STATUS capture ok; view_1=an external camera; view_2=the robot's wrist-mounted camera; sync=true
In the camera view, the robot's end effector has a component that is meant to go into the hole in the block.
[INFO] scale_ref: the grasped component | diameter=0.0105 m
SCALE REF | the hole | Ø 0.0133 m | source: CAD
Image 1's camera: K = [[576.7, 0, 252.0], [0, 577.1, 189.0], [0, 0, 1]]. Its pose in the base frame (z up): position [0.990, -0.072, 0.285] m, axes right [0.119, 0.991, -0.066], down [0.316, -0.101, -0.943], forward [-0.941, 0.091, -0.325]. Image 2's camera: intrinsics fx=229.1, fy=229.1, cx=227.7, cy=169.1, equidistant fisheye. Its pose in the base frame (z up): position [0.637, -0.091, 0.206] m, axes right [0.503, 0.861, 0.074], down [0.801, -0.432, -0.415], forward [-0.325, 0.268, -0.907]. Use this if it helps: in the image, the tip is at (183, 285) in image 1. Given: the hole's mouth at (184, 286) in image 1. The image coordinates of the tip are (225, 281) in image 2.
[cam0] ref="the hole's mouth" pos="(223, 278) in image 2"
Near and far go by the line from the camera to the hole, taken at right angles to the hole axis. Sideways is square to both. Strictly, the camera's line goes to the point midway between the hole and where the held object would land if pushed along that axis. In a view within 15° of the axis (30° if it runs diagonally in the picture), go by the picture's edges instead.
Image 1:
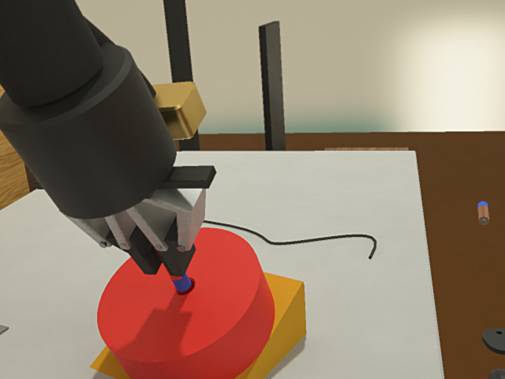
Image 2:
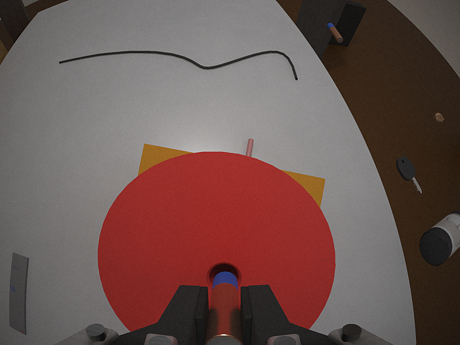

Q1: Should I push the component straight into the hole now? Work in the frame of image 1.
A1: Not yet. Shift the component 1 mm further from the camera. Then push it straight in.
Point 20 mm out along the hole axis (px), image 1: (173, 265)
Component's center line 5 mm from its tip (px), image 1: (181, 280)
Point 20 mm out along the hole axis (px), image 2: (223, 300)
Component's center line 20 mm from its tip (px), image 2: (224, 305)
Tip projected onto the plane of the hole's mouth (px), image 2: (225, 280)
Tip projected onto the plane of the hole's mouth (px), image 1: (184, 287)
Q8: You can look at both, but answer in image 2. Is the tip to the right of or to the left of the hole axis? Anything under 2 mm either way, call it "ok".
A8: ok
